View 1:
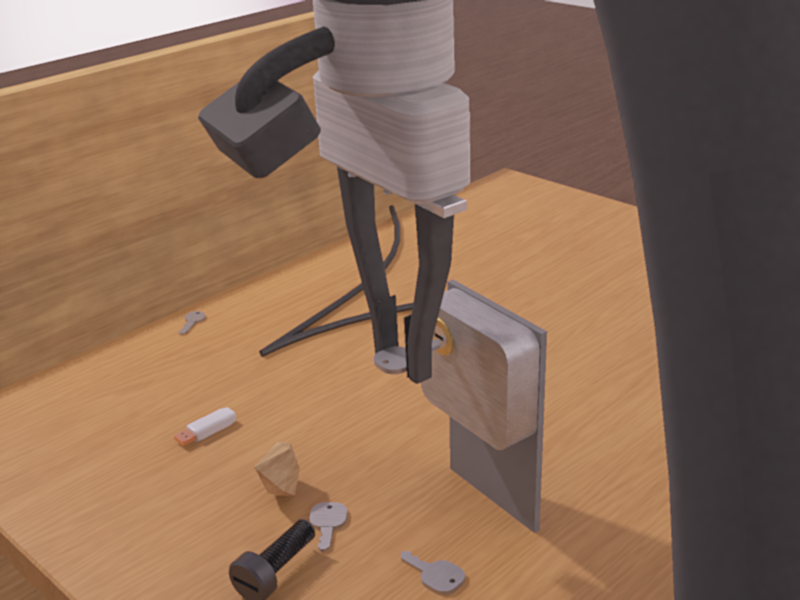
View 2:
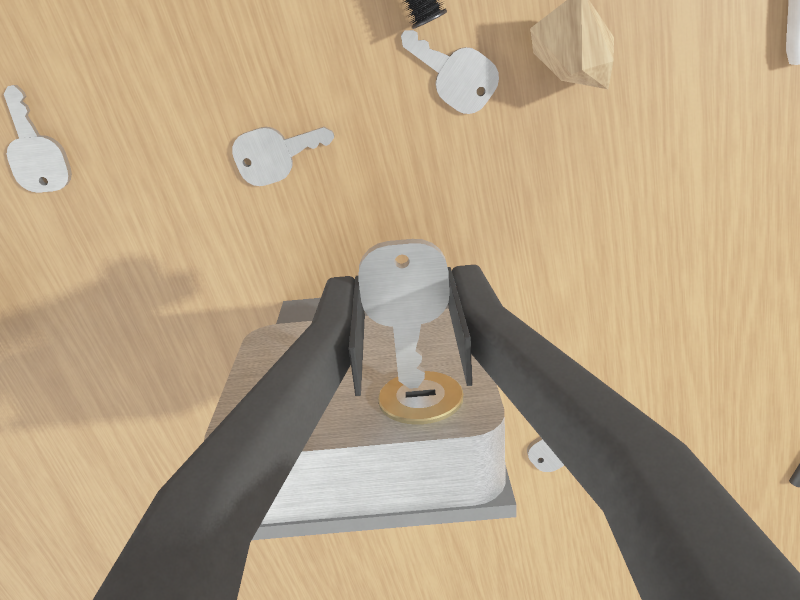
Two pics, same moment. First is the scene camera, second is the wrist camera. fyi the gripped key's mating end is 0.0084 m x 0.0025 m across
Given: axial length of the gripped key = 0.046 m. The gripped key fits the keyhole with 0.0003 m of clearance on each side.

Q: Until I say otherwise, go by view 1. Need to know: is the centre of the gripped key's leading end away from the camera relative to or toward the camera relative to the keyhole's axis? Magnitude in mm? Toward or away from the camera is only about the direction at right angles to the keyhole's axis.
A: 0 mm
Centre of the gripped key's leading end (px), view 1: (439, 342)
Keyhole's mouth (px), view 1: (439, 337)
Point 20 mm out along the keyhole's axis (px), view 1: (413, 347)
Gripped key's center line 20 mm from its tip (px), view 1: (413, 352)
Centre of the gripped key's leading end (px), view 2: (413, 385)
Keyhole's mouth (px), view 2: (420, 393)
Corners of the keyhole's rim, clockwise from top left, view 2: (405, 391), (435, 389), (436, 395), (405, 397)
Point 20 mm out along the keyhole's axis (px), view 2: (415, 335)
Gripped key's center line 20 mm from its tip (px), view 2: (408, 327)
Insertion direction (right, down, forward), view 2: [0.09, 0.90, 0.44]
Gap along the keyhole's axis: 1 mm
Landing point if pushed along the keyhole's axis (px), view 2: (413, 389)
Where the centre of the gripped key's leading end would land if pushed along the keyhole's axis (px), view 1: (441, 341)
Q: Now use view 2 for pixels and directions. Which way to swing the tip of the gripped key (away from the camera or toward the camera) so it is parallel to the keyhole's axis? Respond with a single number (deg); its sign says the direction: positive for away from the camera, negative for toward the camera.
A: 0.0
